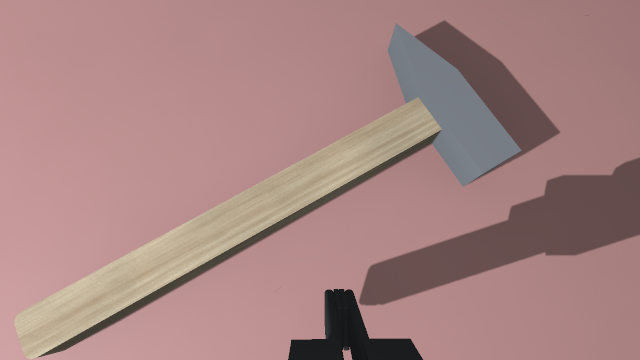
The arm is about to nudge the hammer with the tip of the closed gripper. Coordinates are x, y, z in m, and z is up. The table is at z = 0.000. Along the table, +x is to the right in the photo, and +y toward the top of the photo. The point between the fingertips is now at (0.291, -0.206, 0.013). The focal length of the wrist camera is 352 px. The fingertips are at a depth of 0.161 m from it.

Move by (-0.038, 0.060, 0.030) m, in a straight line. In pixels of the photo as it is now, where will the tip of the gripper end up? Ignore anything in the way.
(252, 161)

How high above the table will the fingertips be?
0.042 m

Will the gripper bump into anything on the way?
No

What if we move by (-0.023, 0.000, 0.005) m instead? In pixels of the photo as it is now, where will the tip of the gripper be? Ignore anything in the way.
(288, 307)

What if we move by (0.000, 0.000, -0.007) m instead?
(338, 305)

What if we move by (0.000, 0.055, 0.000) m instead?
(337, 190)

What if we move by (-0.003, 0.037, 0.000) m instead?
(331, 226)
